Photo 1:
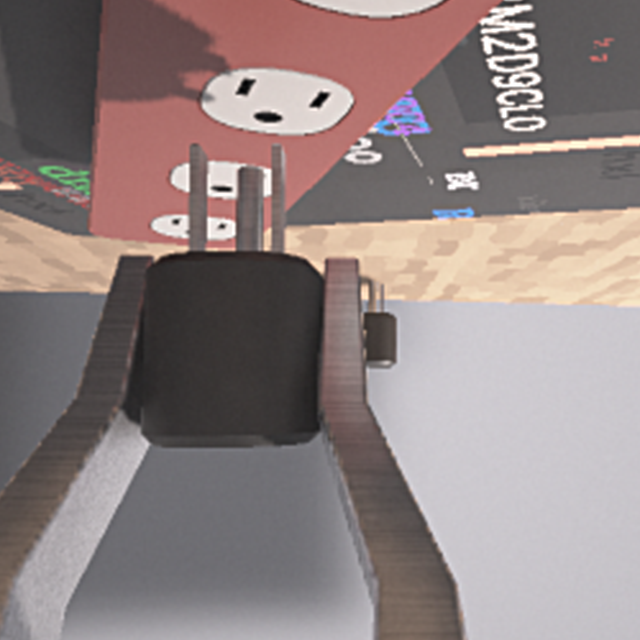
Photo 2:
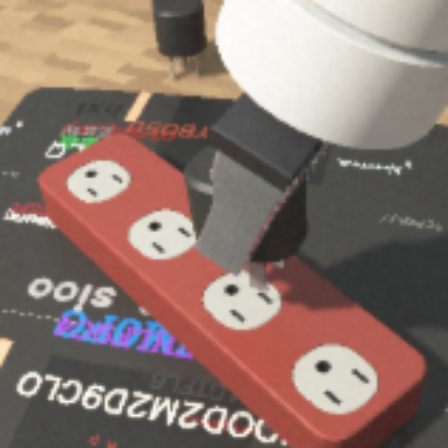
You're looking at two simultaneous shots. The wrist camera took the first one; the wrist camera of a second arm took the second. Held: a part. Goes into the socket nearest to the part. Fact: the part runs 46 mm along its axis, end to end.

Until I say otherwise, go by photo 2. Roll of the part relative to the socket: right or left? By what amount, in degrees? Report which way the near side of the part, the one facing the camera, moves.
Right, 21°
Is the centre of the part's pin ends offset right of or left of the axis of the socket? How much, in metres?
Right, 0.0048 m
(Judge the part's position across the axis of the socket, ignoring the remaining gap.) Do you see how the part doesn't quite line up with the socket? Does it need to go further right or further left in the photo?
It needs to go further left.
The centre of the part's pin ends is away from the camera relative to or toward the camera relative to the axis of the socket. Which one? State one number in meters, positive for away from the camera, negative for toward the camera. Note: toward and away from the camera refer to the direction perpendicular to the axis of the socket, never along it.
0.0024
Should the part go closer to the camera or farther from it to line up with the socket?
Closer
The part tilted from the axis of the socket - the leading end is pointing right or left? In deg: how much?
Right, 2°
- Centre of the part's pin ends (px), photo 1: (244, 158)
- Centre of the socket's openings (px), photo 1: (275, 105)
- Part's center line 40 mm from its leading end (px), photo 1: (241, 400)
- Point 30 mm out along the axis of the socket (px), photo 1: (269, 275)
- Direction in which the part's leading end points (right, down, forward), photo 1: [-0.01, -0.99, 0.13]
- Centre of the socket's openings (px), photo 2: (242, 298)
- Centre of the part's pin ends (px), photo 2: (254, 272)
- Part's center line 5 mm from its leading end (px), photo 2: (253, 262)
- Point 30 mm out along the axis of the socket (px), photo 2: (238, 237)
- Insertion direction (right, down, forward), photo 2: [0.07, 0.63, 0.78]
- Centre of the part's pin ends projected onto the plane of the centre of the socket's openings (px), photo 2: (255, 293)
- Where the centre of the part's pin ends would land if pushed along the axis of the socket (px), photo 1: (247, 97)
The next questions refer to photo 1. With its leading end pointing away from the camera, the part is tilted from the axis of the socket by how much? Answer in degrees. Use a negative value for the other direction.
-2
